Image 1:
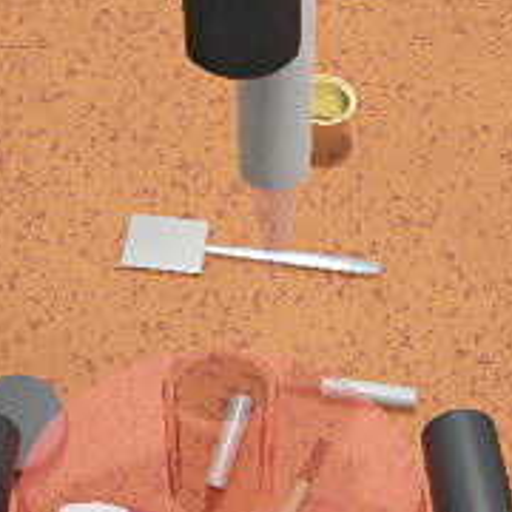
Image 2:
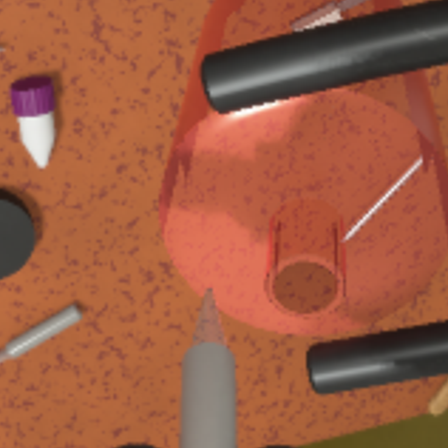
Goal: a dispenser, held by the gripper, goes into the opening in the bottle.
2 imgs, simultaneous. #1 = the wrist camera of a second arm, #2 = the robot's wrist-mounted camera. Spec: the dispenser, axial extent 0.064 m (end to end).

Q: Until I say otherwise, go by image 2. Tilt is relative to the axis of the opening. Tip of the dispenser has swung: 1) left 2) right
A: 1
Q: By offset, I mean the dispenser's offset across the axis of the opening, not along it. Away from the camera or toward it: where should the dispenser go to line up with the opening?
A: Away from it
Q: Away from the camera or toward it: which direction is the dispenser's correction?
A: Away from the camera.
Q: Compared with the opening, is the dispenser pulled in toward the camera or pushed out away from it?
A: Pulled in
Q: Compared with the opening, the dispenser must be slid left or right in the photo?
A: Right
